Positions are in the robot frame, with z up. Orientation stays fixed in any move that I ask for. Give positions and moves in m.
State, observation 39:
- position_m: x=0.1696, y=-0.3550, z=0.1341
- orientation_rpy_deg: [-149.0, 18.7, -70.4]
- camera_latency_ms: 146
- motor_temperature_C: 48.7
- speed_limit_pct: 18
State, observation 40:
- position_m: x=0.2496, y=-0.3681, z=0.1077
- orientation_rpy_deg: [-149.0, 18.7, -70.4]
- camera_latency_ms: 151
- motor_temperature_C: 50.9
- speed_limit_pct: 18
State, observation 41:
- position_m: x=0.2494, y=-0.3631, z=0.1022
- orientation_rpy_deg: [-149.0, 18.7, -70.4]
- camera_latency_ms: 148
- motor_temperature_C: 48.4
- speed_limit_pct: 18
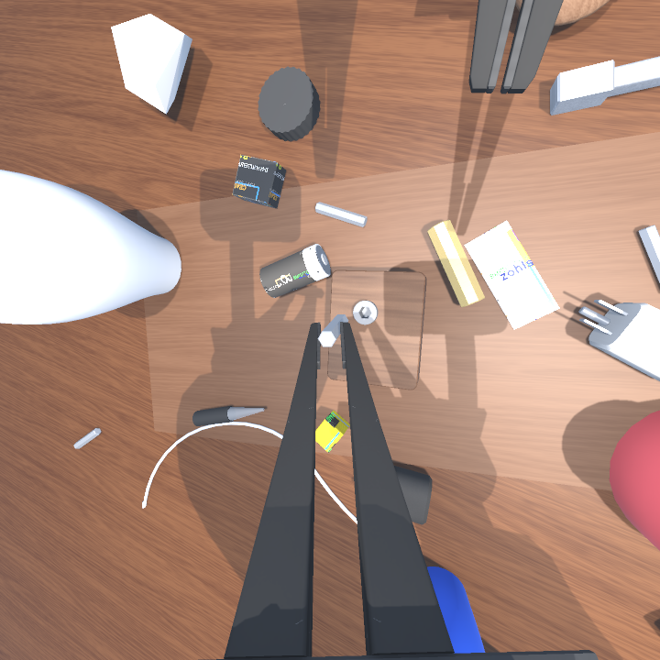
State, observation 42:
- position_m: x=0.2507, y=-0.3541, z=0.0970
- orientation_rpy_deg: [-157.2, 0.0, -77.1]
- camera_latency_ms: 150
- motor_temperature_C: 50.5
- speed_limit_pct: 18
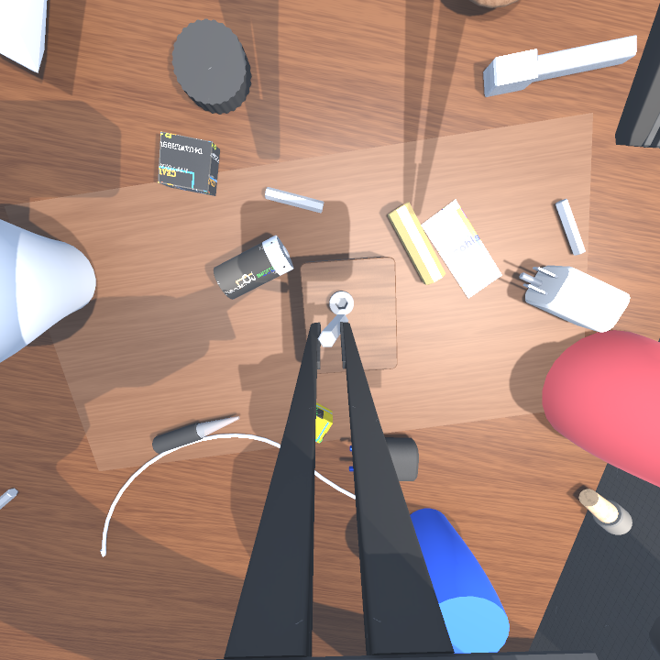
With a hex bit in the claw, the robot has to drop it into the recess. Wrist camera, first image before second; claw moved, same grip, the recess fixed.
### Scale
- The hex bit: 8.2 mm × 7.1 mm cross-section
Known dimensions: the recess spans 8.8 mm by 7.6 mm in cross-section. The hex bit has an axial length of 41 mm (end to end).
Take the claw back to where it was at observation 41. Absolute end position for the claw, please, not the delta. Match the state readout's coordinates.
x=0.2494, y=-0.3631, z=0.1022
